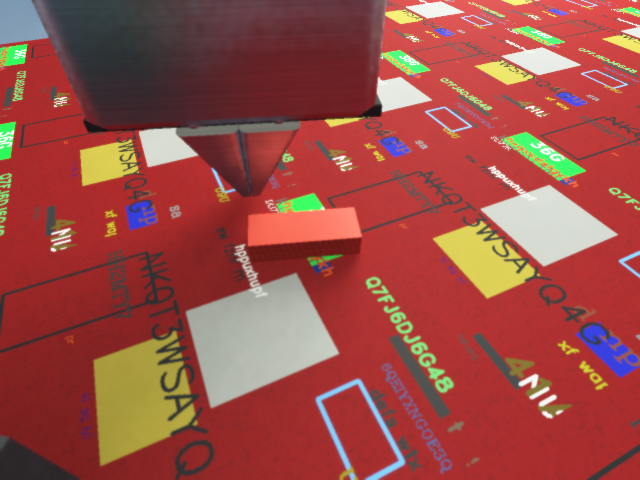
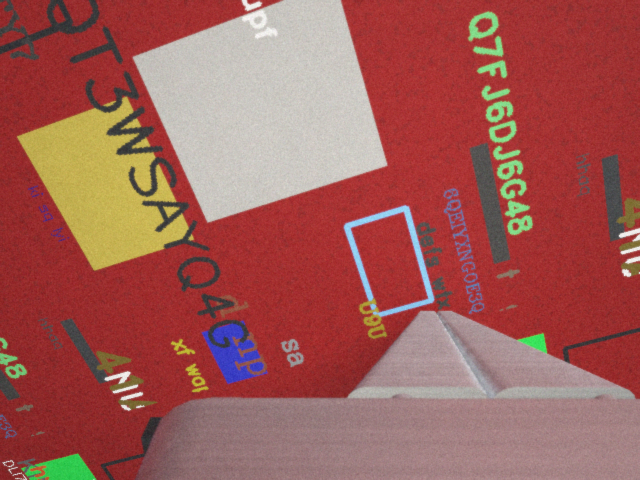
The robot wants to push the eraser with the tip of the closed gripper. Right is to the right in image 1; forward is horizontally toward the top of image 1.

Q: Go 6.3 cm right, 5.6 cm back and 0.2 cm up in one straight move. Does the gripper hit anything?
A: Yes
